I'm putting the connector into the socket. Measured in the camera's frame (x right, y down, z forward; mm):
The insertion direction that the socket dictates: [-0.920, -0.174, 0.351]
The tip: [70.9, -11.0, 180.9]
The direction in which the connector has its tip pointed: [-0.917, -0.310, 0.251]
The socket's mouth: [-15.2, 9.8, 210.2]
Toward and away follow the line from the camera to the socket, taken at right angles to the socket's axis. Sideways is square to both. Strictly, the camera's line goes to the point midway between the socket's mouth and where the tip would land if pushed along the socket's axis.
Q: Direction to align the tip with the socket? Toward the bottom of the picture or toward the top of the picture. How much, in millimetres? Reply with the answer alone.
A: 36 mm down
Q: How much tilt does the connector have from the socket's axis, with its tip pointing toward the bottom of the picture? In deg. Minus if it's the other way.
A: -8
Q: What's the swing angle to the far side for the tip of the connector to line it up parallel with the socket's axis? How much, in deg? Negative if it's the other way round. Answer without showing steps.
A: 6
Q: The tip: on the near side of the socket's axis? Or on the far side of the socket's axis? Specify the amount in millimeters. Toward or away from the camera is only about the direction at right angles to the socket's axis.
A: 2 mm to the far side
